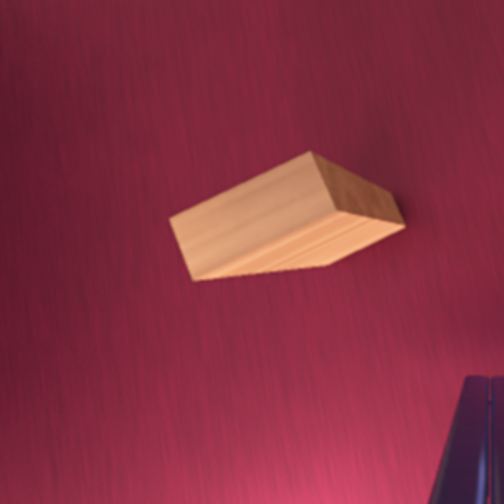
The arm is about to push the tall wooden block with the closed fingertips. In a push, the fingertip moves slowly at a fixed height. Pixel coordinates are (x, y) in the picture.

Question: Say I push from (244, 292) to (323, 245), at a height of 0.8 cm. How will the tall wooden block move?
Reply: It slides along with almost no turn.
